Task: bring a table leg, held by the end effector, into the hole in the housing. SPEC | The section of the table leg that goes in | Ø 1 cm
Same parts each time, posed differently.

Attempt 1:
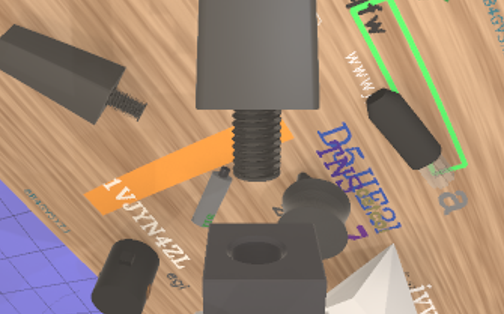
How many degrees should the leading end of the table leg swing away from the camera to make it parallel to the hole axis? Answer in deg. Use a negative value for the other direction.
0
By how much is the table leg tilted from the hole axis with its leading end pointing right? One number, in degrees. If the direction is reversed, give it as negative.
0
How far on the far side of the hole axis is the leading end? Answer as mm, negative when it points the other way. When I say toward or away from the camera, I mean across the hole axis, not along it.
0
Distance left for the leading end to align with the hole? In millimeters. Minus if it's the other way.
0

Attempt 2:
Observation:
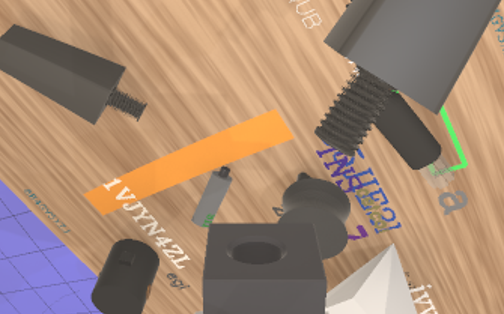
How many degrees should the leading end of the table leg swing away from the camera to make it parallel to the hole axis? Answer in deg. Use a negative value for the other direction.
6
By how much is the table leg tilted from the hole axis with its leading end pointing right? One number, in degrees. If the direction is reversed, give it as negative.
-28
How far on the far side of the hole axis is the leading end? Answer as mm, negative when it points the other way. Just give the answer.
2
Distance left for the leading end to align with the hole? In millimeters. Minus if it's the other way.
15

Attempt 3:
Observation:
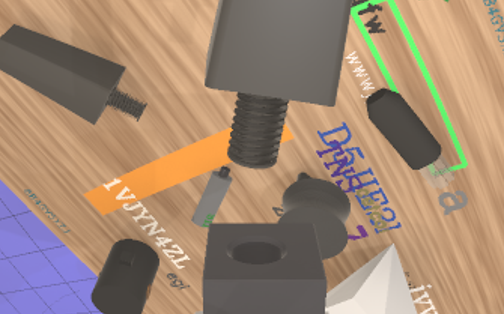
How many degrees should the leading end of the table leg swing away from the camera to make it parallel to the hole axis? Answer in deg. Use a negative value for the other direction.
-5
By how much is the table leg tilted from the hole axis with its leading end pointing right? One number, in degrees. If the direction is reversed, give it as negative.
-9
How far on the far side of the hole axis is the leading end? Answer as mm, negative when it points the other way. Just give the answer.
-5
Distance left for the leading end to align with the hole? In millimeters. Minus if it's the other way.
-1
